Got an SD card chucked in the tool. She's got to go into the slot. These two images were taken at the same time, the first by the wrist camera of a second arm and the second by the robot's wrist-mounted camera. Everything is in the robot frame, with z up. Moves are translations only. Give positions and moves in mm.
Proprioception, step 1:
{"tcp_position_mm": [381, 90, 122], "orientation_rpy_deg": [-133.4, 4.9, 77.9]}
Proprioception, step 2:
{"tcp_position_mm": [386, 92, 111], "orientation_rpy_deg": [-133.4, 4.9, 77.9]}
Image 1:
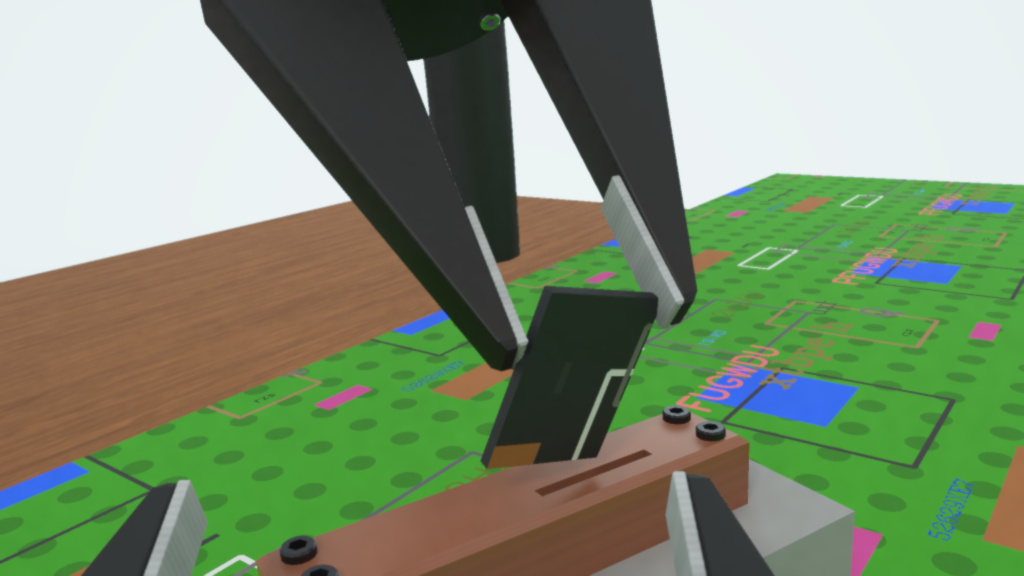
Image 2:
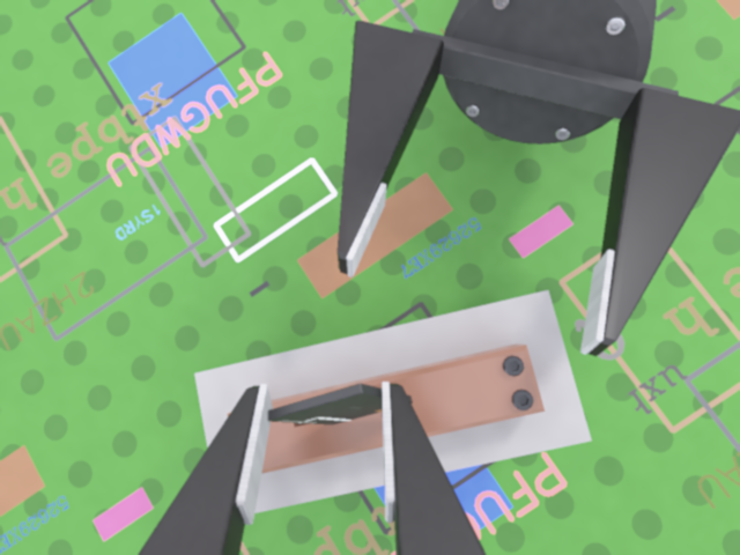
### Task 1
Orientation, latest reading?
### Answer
[-133.4, 4.9, 77.9]
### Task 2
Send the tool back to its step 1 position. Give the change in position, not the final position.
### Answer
[-5, -2, 11]
